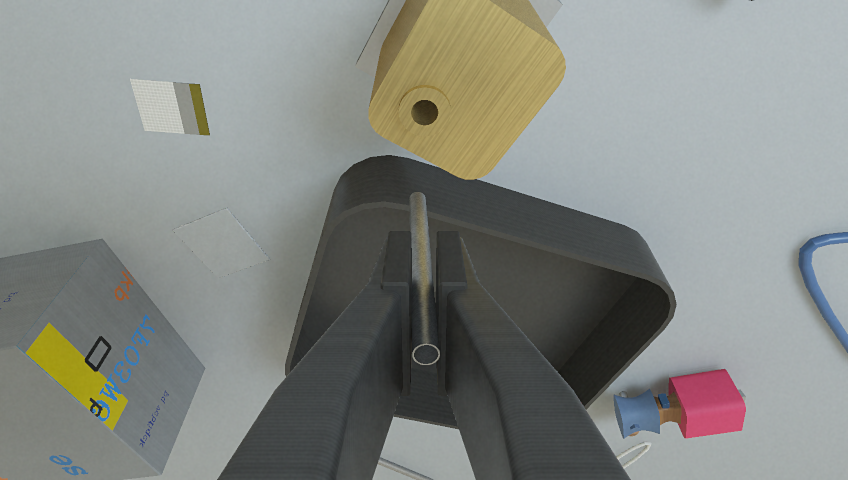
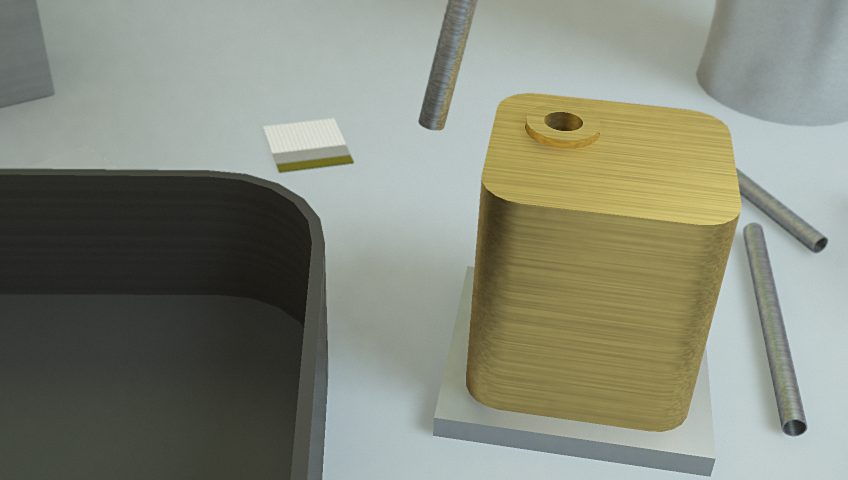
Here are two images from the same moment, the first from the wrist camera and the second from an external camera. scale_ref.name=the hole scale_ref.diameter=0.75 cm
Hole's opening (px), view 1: (424, 112)
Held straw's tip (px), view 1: (417, 199)
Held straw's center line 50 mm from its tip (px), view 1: (422, 291)
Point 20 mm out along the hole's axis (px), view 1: (424, 147)
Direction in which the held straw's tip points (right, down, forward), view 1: [-0.03, -0.47, 0.88]
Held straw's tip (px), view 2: (431, 123)
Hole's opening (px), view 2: (563, 121)
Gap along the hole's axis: 3.0 mm
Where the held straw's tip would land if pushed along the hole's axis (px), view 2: (430, 138)
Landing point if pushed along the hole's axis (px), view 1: (417, 193)
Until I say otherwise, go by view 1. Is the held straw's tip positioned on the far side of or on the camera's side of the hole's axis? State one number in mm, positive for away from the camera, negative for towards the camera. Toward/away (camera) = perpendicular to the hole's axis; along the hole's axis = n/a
26.7
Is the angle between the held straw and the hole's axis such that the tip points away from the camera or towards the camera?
Away
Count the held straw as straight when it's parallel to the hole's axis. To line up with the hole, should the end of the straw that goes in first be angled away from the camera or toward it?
toward
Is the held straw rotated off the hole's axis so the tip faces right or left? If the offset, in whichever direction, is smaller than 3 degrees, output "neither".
neither
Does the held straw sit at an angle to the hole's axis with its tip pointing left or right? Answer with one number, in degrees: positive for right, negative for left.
-2
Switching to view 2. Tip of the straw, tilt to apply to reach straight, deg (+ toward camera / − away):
-3°
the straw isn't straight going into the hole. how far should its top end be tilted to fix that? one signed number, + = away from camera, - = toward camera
-3°
